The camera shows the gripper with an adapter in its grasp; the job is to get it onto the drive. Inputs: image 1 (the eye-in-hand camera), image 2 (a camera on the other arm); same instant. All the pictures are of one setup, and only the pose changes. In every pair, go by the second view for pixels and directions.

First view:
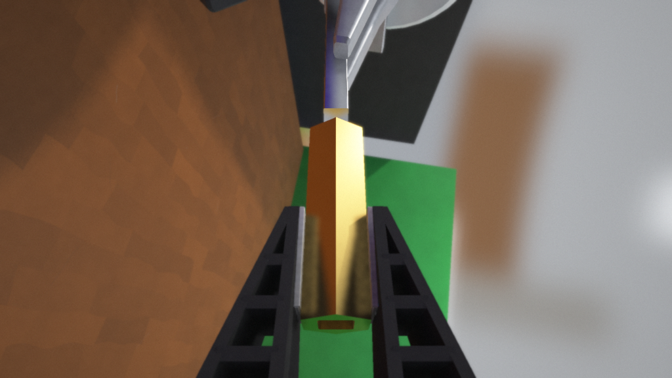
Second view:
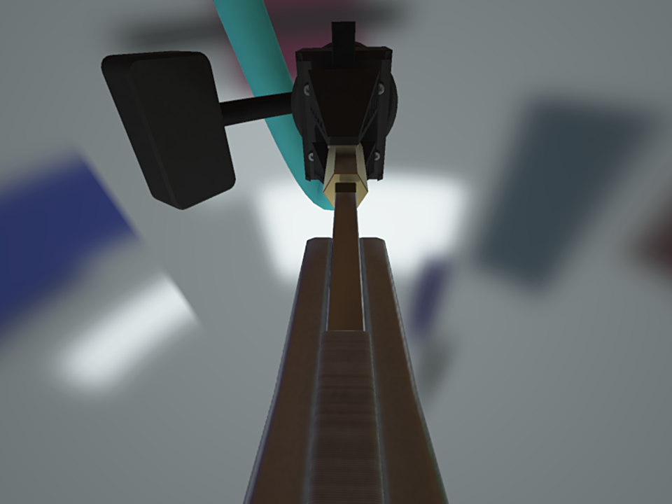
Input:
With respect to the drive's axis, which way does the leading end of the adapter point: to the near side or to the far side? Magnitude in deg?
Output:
0°
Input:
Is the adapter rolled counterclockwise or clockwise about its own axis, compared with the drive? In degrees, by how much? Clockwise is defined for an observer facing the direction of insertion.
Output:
0°
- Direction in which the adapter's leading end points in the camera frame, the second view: [-0.03, 0.59, -0.81]
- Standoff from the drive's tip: 6.8 mm

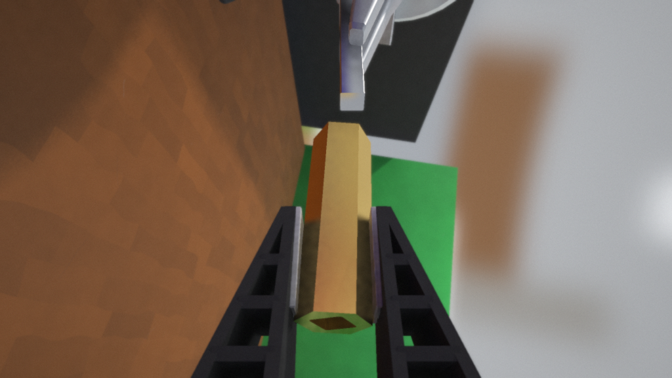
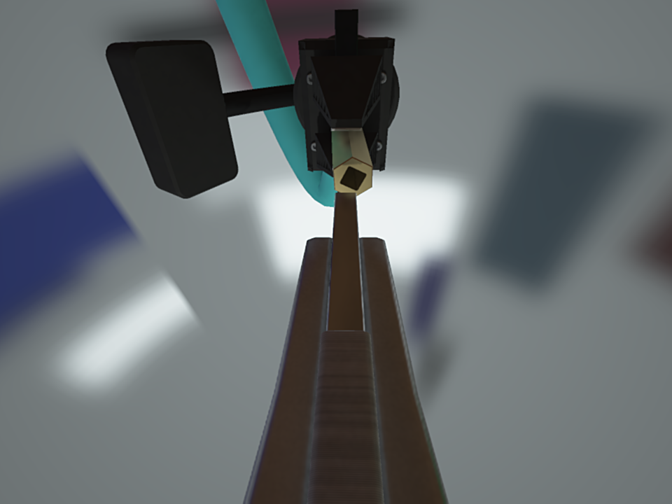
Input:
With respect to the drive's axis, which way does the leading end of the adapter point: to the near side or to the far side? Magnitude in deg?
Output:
Far side, 3°
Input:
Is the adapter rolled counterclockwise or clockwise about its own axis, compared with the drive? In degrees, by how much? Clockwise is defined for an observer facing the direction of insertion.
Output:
Counterclockwise, 27°
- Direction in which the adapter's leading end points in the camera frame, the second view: [0.02, 0.62, -0.78]
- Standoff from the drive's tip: 11.1 mm

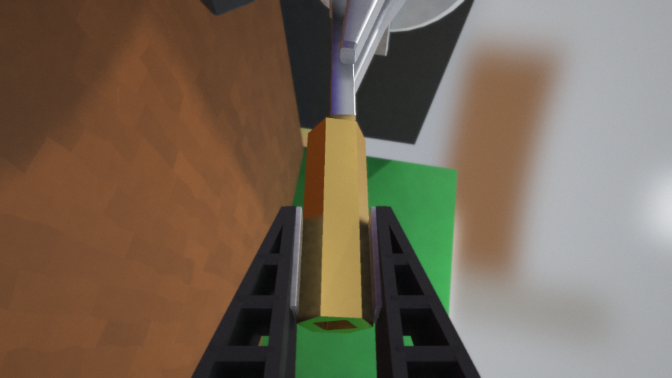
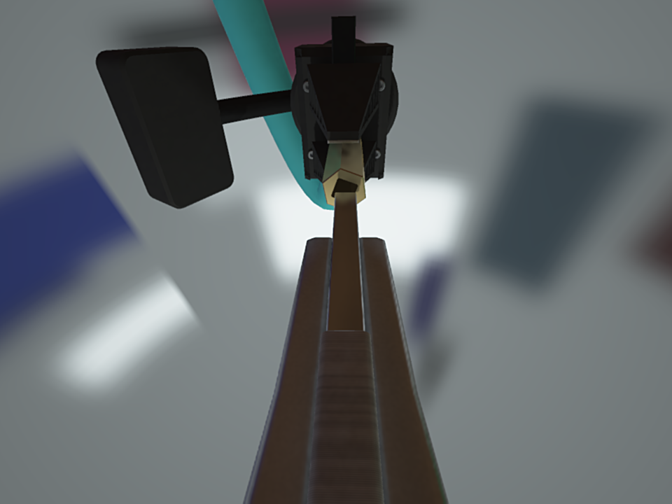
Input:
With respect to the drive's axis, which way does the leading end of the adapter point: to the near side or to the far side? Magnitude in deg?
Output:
0°
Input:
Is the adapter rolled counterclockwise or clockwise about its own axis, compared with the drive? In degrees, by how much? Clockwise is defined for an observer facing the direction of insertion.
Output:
Counterclockwise, 21°
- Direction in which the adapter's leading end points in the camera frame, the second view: [-0.04, 0.59, -0.80]
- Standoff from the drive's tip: 4.5 mm

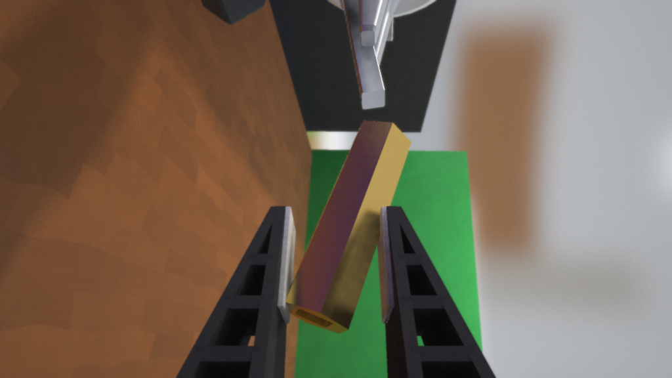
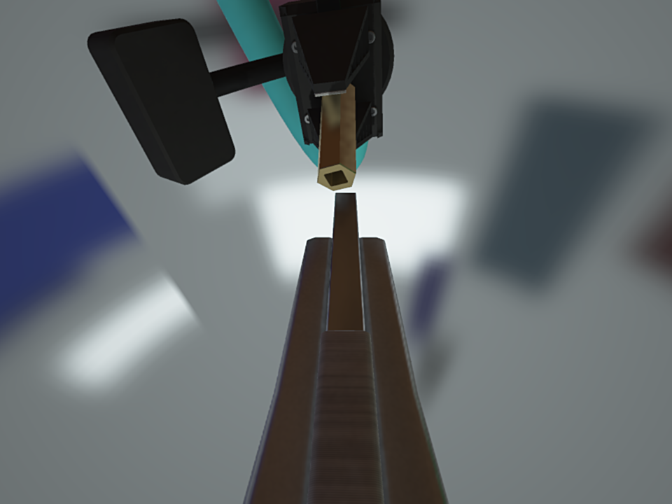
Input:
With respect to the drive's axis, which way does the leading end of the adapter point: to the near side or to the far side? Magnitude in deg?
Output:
Far side, 26°
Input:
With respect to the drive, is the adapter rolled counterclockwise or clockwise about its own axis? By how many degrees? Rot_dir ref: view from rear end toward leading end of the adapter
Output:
Clockwise, 19°
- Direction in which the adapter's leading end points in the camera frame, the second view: [-0.02, 0.88, -0.47]
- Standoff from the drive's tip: 17.2 mm

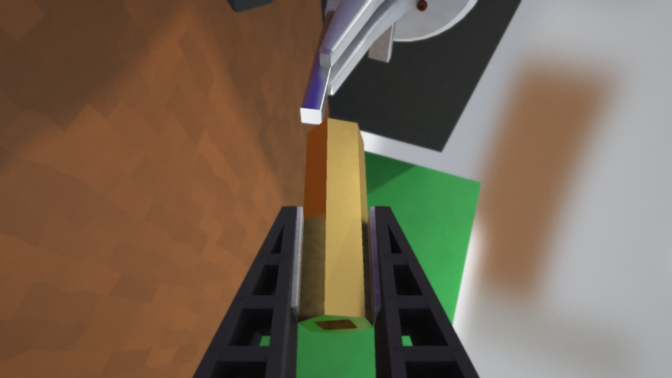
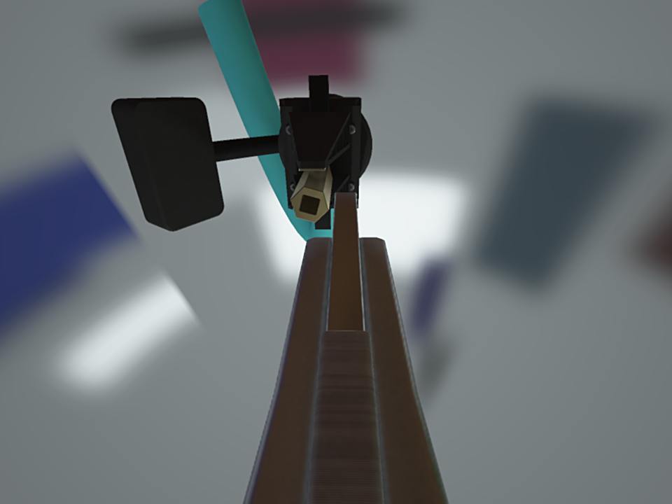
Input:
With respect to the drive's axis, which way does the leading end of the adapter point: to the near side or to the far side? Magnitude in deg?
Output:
Near side, 8°
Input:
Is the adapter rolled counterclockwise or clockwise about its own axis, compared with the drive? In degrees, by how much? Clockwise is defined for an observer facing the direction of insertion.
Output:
Counterclockwise, 16°
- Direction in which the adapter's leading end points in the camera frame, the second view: [-0.02, 0.47, -0.88]
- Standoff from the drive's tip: 18.3 mm
